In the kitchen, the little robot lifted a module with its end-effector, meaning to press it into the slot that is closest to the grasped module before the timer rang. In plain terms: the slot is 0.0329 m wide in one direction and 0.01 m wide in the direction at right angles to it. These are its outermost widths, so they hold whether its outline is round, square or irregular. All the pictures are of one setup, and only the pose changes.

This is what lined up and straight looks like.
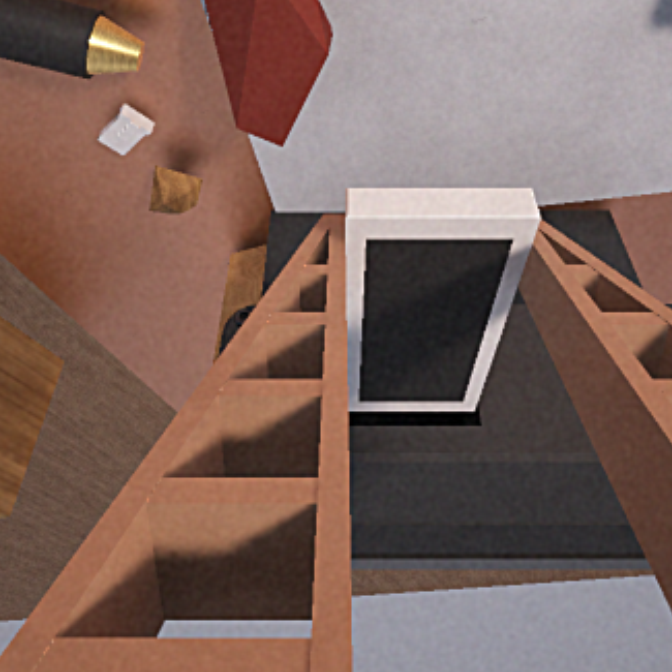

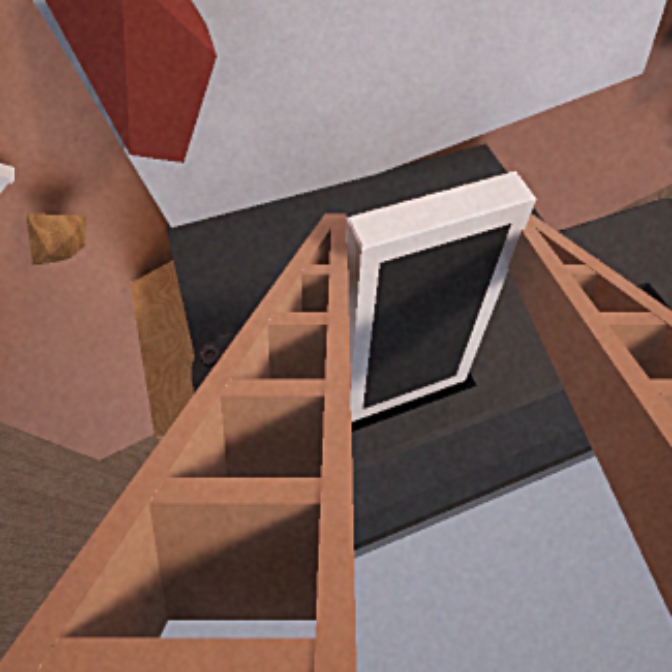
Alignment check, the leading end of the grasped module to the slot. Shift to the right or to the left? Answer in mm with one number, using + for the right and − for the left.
0.3
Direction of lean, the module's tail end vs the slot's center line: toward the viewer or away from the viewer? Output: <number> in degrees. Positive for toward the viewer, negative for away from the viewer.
0
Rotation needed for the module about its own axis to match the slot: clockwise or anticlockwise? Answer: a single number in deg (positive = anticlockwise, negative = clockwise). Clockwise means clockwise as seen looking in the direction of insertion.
0
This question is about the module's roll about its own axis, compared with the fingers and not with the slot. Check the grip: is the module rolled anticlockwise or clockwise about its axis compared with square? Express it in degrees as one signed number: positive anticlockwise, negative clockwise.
20
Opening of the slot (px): x=403, y=389
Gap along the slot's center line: 0.2 mm

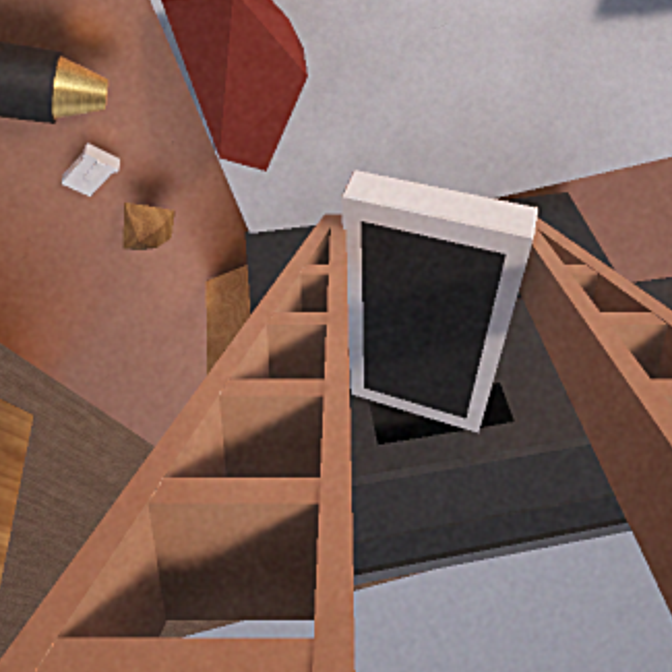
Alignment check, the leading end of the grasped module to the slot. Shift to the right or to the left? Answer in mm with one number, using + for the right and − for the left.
6.1
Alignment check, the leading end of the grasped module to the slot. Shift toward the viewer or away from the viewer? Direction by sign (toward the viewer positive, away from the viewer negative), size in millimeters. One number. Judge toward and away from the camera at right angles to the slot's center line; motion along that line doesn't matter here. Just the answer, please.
-2.8
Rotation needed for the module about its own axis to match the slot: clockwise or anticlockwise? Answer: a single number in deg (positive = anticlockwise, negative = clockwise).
28
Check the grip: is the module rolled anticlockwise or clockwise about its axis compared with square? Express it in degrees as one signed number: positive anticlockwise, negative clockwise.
-19
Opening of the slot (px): x=441, y=412
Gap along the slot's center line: 7.8 mm
